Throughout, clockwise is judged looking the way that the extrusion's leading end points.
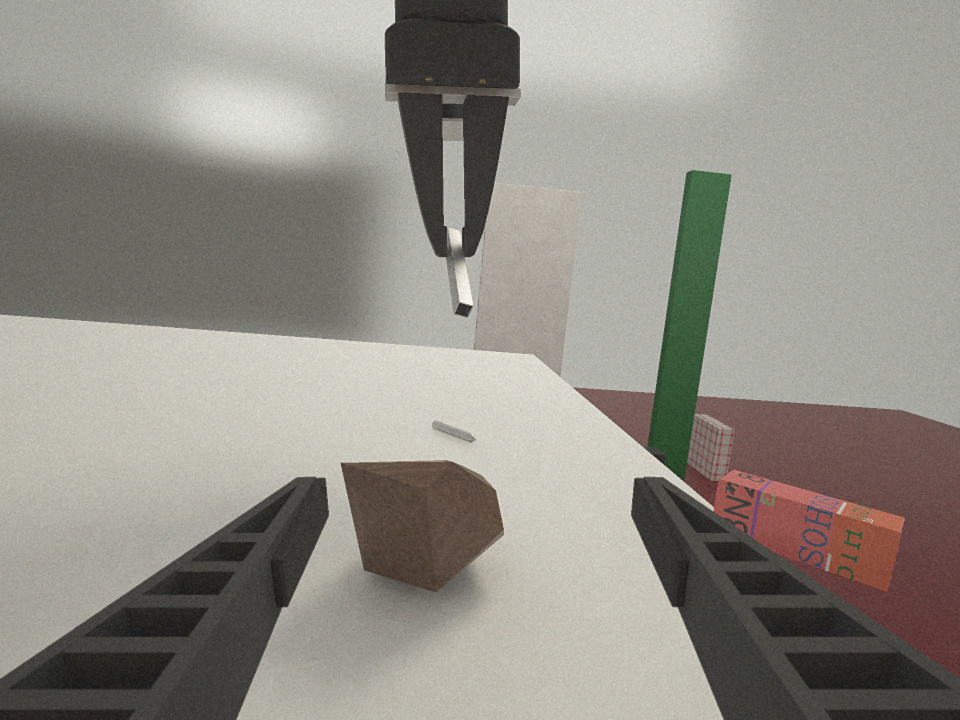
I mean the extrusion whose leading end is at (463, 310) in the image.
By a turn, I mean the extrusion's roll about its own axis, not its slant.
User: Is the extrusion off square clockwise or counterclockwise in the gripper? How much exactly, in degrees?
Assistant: 18° counterclockwise
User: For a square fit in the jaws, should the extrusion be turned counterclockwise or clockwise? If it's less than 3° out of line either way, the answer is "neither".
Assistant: clockwise
